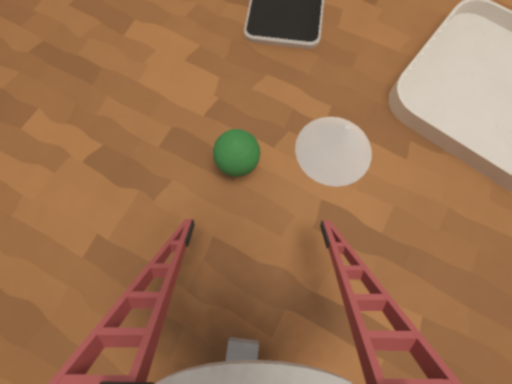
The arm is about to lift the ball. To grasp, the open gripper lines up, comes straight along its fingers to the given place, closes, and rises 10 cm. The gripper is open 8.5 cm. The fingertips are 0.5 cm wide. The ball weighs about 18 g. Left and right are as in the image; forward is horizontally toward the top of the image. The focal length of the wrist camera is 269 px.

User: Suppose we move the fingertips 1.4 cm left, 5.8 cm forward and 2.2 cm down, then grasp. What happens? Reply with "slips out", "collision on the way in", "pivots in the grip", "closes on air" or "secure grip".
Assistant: secure grip
